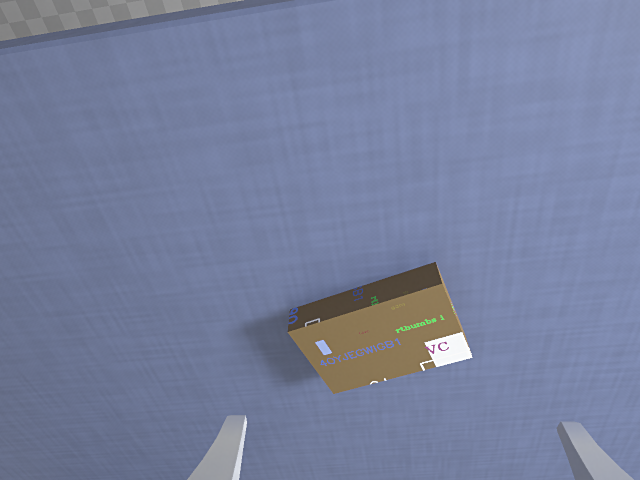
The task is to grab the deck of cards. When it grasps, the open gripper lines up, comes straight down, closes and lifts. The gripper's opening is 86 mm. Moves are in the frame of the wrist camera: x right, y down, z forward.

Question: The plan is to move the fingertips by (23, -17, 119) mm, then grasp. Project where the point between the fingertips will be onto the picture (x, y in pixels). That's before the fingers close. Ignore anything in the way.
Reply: (403, 301)

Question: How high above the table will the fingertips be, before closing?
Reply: 13 mm

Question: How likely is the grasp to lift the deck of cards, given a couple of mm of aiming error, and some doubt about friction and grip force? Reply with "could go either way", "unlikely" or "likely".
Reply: unlikely

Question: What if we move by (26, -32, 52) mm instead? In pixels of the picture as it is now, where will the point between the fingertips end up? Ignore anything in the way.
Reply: (442, 287)

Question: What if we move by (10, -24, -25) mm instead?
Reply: (468, 360)

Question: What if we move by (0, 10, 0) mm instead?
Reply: (401, 458)

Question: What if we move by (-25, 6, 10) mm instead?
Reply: (310, 429)

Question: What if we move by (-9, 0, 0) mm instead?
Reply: (369, 421)

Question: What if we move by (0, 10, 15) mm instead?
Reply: (392, 432)

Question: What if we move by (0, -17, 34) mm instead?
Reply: (384, 332)
